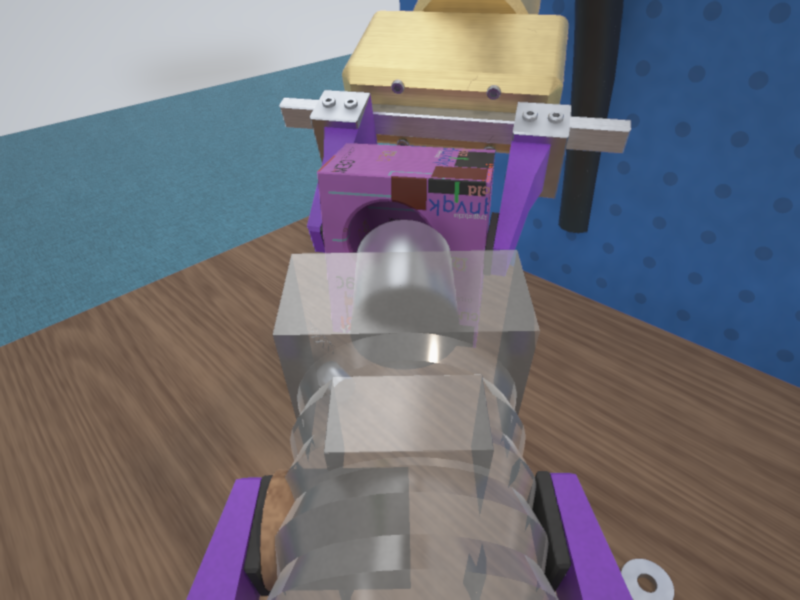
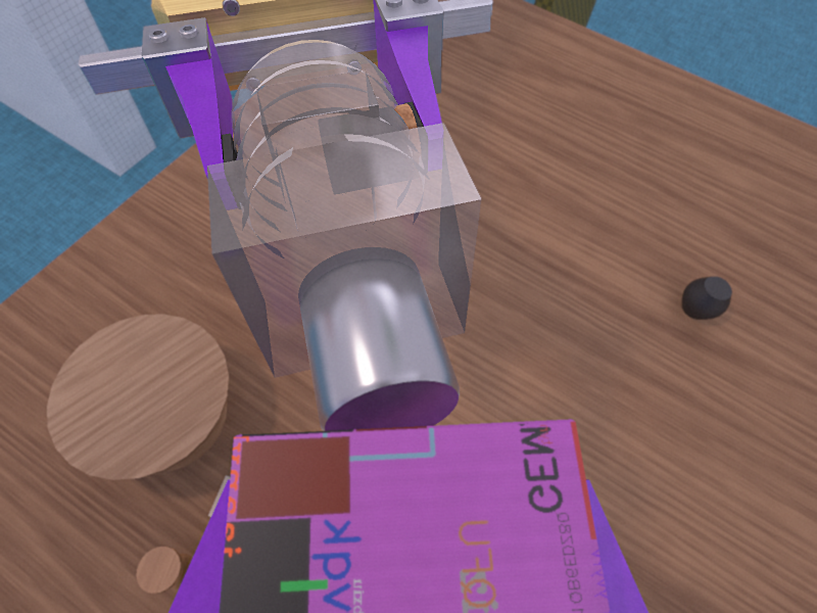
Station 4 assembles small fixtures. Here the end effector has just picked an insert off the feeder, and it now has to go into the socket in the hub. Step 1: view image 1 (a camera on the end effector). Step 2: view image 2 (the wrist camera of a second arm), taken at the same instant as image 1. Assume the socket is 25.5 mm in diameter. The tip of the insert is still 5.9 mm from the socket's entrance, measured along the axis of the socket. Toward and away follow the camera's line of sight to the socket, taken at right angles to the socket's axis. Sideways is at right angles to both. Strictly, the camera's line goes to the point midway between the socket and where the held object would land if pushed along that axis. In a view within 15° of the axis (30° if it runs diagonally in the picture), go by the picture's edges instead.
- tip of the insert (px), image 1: (403, 256)
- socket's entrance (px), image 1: (389, 245)
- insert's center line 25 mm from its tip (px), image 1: (405, 323)
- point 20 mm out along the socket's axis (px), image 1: (371, 280)
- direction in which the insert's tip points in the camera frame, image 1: [-0.01, -0.69, 0.72]
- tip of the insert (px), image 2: (393, 415)
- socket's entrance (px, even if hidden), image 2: (425, 448)
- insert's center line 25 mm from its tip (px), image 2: (363, 303)
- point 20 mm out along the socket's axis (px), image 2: (419, 338)
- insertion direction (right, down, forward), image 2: [0.05, 0.91, -0.41]
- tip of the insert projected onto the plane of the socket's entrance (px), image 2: (394, 450)
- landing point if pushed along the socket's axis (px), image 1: (407, 247)
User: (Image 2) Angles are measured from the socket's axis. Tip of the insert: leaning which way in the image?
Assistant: Right
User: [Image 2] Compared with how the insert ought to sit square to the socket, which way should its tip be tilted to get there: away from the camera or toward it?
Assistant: Away from the camera
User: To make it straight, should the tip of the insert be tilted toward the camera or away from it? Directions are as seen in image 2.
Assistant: The tip should be tilted 11° away from the camera.
